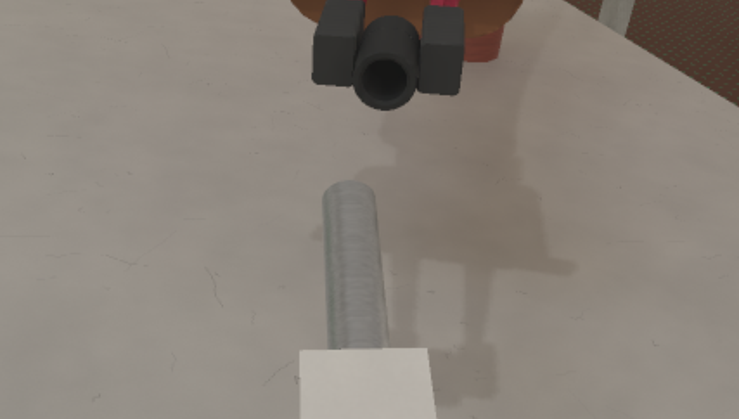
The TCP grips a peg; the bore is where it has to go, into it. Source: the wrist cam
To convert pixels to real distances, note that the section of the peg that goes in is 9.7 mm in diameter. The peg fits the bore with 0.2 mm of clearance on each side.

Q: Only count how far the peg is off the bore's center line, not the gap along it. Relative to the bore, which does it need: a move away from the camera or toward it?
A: toward

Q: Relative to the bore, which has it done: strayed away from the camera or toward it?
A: away

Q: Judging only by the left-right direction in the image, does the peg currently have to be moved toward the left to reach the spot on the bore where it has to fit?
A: No

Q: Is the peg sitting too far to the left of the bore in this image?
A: Yes

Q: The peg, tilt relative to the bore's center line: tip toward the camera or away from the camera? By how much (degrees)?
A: toward, 11 degrees

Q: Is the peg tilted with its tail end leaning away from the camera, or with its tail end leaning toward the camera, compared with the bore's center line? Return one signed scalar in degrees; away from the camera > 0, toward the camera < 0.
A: 11

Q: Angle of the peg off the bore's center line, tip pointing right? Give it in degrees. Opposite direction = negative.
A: -10
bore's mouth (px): [384, 81]
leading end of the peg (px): [348, 200]
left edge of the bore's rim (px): [362, 77]
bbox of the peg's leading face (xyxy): [321, 180, 375, 219]
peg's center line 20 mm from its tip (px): [354, 282]
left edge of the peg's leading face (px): [321, 198]
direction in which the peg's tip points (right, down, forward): [-0.03, -0.71, 0.70]
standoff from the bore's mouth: 53 mm
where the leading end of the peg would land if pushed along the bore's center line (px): [371, 82]
